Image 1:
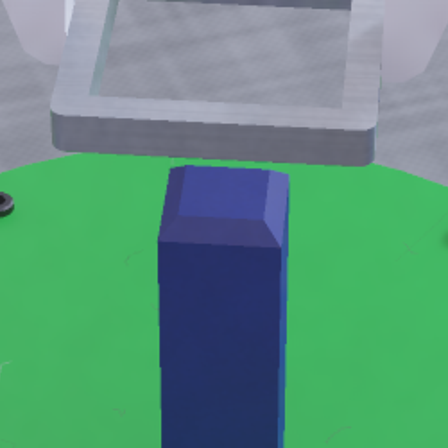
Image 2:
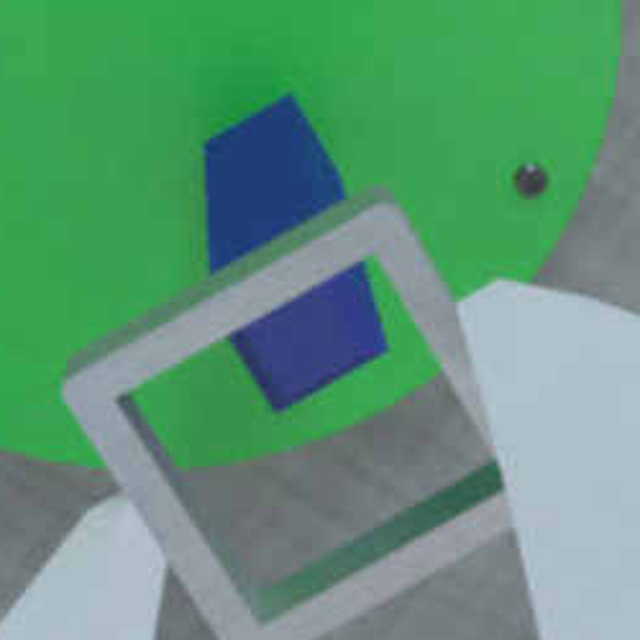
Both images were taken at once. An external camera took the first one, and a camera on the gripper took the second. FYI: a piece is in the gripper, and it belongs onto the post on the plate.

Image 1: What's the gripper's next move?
It's lined up and straight, so push it straight on.
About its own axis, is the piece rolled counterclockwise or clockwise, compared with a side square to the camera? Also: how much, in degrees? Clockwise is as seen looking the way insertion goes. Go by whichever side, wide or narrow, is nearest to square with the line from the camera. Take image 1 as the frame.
Clockwise, 5°
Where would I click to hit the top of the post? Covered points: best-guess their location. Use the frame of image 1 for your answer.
(224, 192)
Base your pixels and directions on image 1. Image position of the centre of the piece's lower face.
(225, 70)
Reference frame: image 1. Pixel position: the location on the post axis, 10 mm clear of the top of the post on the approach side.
(224, 113)
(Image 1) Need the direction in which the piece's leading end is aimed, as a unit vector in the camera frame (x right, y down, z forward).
[-0.01, 0.75, 0.66]
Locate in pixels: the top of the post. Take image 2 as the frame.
(302, 340)
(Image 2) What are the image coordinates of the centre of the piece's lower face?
(311, 414)
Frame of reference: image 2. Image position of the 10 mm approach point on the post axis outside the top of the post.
(311, 394)
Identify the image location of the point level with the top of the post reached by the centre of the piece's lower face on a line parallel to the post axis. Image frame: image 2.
(298, 333)
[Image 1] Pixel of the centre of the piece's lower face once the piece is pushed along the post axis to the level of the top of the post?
(225, 187)
